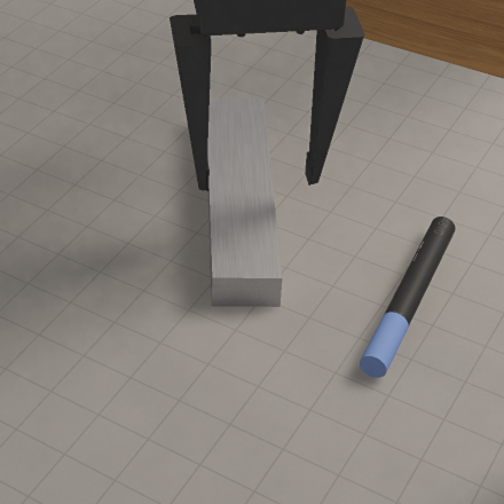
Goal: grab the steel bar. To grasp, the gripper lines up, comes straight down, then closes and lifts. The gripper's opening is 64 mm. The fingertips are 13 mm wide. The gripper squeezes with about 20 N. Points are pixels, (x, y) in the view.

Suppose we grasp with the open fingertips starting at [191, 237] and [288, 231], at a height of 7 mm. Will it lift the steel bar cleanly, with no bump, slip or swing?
No.
